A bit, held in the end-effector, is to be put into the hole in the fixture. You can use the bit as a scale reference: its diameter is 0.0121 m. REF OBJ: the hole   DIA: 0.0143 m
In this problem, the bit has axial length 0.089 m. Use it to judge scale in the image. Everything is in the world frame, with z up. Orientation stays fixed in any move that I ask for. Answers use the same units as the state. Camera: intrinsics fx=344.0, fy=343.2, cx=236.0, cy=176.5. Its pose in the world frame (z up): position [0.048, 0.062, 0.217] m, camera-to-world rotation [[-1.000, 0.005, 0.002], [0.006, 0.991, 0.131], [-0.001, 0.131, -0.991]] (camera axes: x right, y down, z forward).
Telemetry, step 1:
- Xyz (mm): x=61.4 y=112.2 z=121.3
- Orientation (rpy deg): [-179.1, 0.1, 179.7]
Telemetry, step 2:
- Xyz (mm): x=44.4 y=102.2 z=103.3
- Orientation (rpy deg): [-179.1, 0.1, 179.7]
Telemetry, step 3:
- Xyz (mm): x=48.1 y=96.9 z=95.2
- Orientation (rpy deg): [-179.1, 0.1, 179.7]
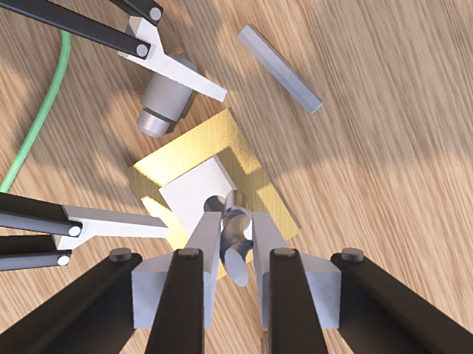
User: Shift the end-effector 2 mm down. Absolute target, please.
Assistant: x=48.1 y=96.9 z=93.2
